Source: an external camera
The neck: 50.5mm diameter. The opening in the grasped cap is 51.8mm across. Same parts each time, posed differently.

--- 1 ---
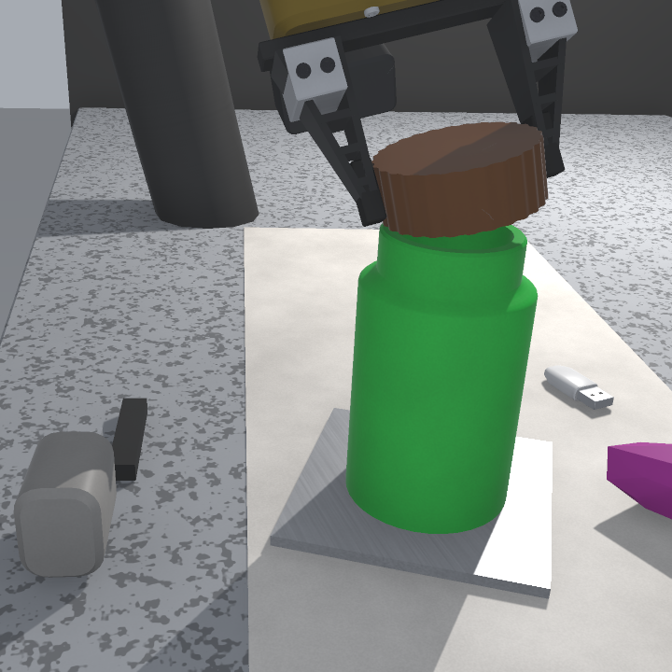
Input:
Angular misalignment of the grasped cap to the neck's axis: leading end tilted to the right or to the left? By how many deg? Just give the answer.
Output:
13° right
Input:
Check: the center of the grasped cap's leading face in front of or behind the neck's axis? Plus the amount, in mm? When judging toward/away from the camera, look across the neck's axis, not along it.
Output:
4.3 mm behind
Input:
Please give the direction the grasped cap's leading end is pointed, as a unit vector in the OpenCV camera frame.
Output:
[0.19, 0.88, 0.44]
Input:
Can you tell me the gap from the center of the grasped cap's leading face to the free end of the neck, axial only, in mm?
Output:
7.8

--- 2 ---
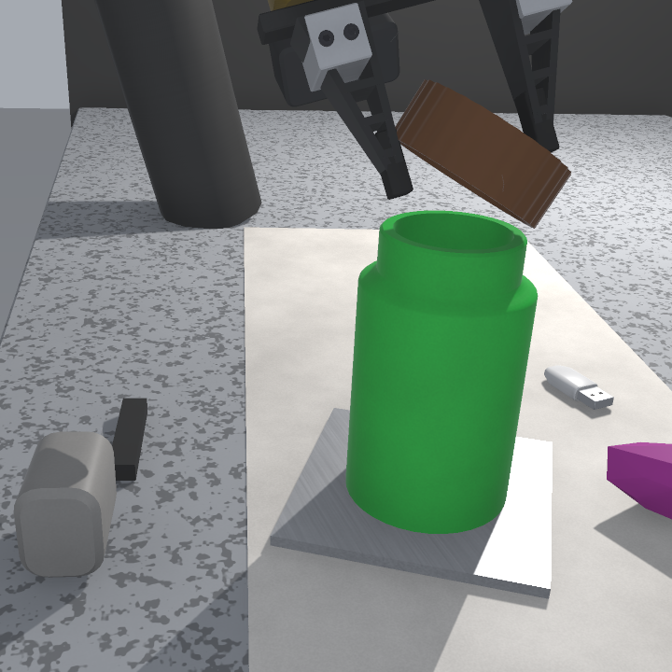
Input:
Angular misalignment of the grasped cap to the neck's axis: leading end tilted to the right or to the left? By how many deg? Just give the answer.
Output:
27° left
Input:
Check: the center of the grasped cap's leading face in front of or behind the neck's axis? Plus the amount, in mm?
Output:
2.8 mm in front
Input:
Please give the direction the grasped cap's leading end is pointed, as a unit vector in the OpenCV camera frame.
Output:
[-0.53, 0.83, 0.19]
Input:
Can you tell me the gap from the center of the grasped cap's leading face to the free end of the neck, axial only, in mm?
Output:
17.5

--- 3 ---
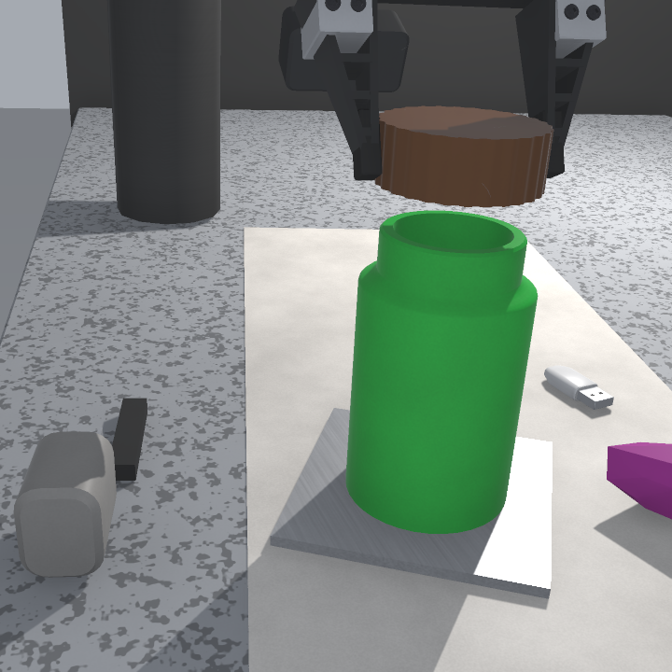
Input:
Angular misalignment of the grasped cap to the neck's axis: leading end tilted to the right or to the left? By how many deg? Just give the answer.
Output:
0°
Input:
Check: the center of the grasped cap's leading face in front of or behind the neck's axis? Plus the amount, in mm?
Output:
0.2 mm in front
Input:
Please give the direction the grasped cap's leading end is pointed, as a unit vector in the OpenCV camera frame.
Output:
[-0.05, 0.91, 0.41]
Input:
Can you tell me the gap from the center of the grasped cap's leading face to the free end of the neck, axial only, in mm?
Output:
16.2

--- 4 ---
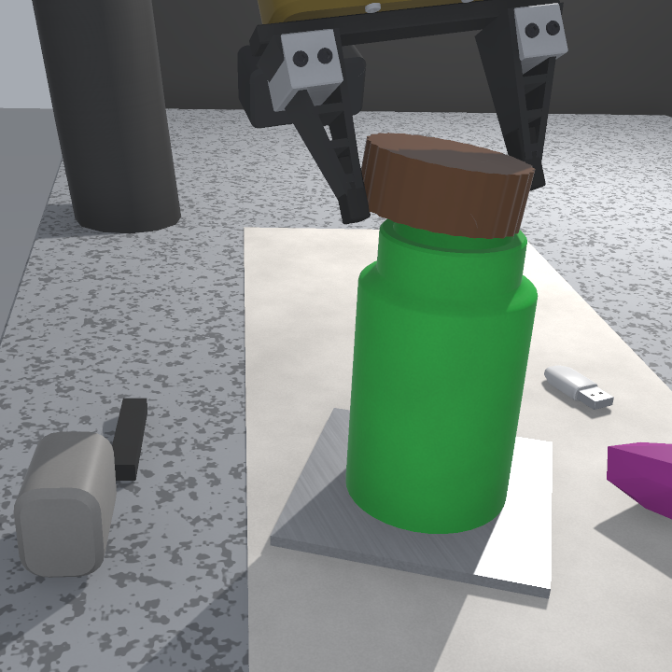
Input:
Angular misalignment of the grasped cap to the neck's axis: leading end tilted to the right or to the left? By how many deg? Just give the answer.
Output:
6° left
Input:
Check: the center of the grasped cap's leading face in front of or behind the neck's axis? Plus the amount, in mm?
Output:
1.6 mm behind
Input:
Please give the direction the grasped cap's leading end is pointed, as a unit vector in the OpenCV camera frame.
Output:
[-0.17, 0.91, 0.37]
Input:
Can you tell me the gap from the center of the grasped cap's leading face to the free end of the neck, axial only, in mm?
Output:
5.3
